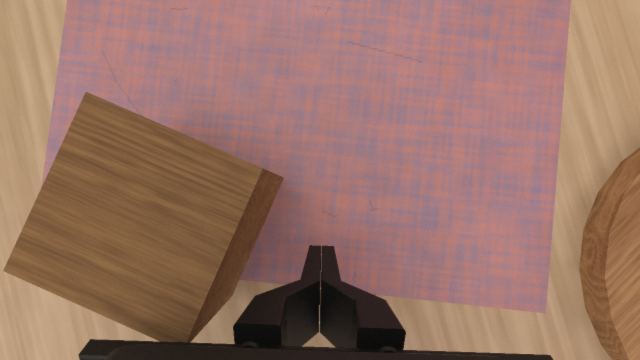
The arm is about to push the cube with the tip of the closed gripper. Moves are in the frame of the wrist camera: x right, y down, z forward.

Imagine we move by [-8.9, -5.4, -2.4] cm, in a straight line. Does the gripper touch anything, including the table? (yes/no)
yes

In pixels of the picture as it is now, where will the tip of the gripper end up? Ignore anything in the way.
[37, 117]

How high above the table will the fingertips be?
4.2 cm

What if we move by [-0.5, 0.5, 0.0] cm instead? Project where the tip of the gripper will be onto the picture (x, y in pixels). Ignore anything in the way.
[307, 283]

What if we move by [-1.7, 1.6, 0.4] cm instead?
[278, 308]

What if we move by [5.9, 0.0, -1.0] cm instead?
[486, 277]
